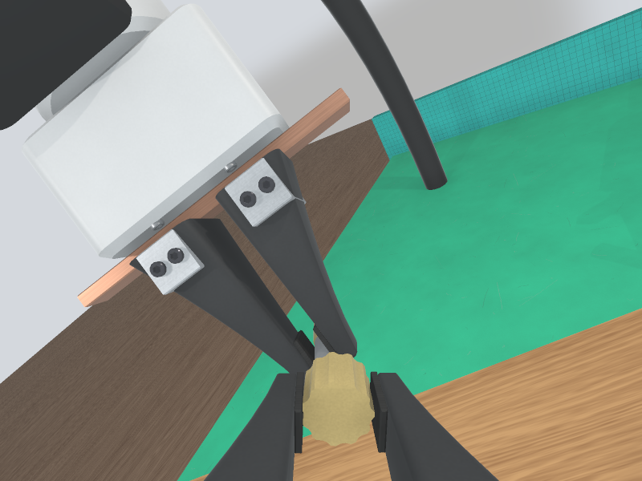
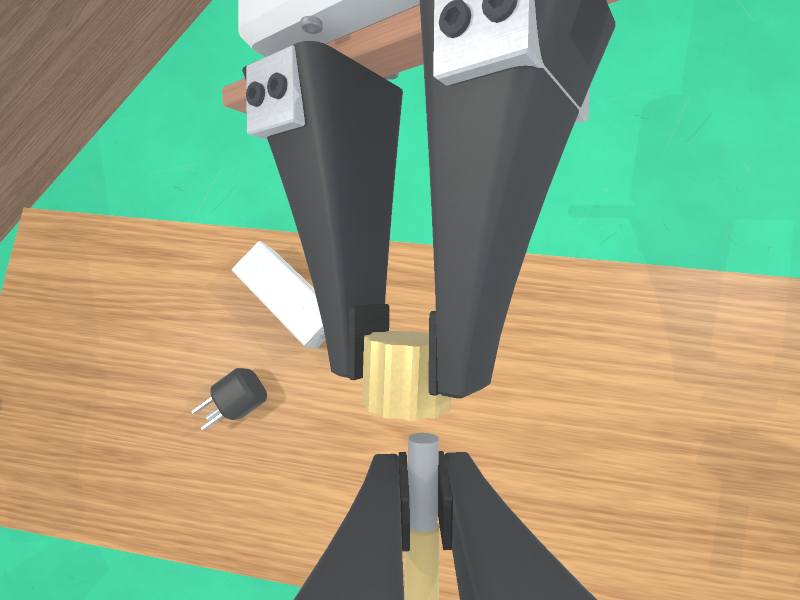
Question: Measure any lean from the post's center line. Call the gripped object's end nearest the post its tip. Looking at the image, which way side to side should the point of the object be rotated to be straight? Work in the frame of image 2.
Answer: Right
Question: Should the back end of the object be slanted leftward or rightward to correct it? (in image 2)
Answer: It should be slanted leftward.
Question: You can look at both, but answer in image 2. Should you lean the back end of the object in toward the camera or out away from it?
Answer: away
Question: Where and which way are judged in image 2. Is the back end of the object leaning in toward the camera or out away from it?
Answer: toward
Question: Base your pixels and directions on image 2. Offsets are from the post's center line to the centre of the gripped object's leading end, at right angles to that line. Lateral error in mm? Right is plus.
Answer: -4 mm
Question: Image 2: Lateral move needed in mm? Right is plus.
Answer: 4 mm
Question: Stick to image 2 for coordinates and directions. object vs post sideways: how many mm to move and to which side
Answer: 4 mm, right
